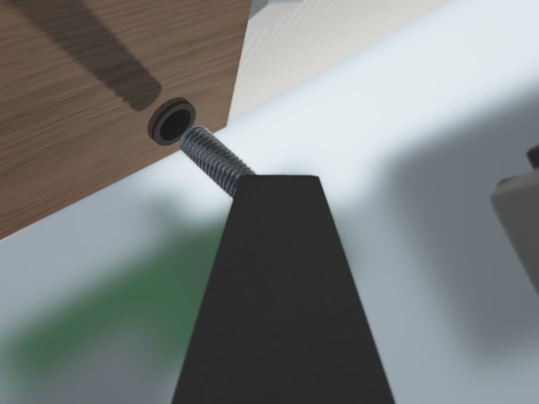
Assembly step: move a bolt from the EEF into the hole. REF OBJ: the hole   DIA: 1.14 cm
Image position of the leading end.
(192, 138)

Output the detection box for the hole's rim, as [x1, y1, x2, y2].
[159, 109, 190, 140]

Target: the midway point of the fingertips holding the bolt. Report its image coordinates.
(278, 192)

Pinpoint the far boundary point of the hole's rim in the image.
(183, 132)

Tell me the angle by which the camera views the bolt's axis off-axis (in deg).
49

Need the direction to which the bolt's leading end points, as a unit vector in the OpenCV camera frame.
[-0.65, -0.59, 0.48]

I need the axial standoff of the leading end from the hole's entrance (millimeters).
6.8

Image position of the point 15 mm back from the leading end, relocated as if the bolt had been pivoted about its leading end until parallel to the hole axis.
(226, 171)

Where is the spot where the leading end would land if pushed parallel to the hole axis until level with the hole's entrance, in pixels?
(178, 124)

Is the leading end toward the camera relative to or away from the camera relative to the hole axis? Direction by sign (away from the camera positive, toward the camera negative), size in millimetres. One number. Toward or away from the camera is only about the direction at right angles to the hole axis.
0.7

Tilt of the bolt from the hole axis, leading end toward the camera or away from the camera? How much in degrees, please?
10° away
